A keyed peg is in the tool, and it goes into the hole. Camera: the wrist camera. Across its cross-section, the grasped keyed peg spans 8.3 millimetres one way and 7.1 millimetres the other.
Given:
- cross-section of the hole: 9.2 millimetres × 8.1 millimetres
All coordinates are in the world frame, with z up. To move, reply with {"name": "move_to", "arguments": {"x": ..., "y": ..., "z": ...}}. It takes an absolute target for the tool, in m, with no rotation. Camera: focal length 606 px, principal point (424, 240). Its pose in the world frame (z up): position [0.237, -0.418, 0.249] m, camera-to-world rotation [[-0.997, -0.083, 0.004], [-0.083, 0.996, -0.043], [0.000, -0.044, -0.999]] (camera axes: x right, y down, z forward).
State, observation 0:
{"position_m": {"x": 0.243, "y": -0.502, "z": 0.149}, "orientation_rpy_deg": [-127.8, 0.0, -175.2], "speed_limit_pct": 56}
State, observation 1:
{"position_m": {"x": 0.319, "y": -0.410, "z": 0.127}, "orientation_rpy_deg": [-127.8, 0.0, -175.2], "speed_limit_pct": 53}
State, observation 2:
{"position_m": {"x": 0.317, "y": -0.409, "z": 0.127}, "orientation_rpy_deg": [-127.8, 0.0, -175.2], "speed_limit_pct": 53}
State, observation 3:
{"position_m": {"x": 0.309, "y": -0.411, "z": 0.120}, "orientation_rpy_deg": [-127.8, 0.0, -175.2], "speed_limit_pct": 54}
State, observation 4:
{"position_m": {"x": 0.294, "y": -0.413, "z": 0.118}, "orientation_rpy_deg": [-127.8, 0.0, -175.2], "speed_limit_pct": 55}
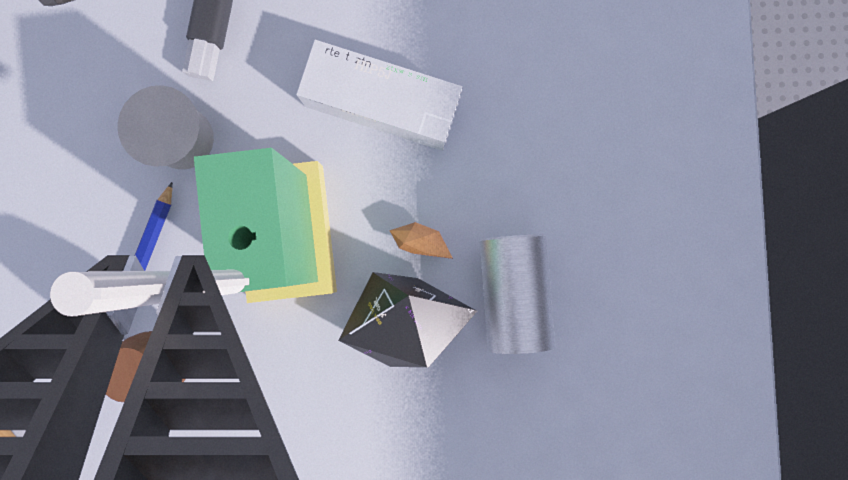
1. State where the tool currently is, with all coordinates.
{"x": 0.294, "y": -0.413, "z": 0.118}

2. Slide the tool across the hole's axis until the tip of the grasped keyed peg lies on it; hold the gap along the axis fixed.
{"name": "move_to", "arguments": {"x": 0.298, "y": -0.427, "z": 0.118}}

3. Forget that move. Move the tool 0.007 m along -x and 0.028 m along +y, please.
{"name": "move_to", "arguments": {"x": 0.287, "y": -0.385, "z": 0.118}}
